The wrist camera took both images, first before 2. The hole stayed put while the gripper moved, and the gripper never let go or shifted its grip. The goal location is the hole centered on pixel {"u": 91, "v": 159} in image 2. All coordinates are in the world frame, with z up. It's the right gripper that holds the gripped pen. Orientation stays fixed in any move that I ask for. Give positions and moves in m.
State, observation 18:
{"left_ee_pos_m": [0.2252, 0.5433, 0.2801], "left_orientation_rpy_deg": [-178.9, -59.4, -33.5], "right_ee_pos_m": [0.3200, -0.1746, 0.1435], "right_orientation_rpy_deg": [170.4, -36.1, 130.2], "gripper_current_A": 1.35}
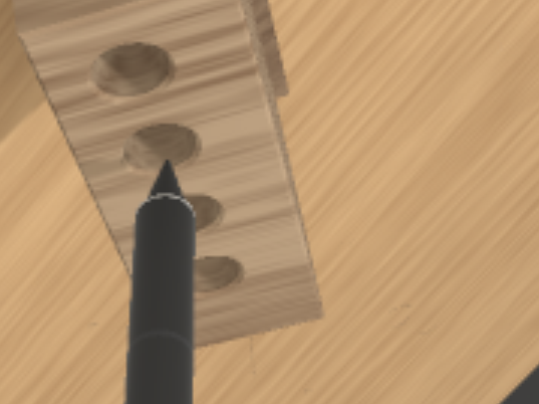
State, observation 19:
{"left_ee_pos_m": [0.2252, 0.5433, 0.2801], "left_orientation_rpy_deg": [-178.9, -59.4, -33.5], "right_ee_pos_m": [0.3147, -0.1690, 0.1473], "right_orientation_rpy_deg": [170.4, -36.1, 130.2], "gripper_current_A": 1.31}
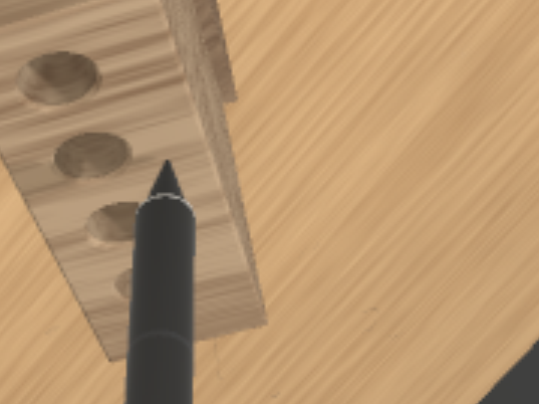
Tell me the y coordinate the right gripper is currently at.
-0.1690 m
